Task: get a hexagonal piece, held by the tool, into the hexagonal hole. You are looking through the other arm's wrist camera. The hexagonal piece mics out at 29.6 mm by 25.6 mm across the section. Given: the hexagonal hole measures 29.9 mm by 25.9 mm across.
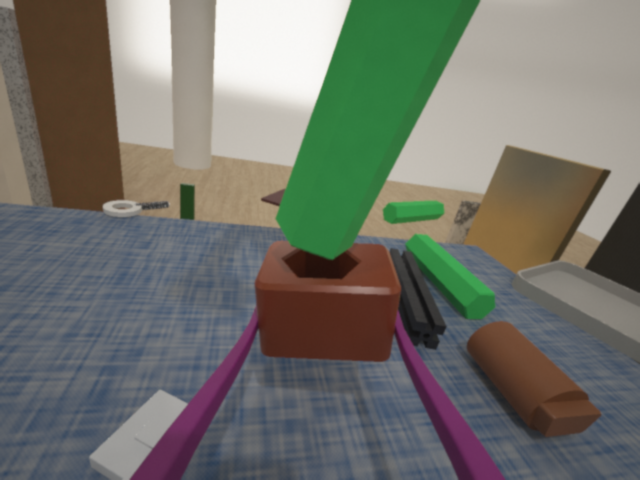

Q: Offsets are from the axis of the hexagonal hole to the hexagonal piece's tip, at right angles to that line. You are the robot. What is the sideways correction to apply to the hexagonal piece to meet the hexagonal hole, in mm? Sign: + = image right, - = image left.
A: +3.3 mm
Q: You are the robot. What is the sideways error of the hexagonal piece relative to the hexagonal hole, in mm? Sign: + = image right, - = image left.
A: -3.3 mm
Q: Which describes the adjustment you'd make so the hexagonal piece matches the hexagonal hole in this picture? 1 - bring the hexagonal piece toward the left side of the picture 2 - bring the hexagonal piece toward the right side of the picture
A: 2
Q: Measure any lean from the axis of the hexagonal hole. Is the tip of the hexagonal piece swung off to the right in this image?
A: No.
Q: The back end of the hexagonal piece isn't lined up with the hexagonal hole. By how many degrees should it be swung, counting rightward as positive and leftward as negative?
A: -20°
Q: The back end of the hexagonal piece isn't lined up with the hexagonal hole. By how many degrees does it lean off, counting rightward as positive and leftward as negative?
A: +20°
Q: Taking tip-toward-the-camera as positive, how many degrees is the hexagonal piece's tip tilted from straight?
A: -6 degrees
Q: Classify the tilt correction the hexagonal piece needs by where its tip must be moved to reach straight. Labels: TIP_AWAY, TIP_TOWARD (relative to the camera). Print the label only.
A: TIP_TOWARD
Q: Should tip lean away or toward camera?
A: toward
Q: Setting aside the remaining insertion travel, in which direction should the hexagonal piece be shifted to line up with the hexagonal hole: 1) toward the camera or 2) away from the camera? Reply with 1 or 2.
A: 2
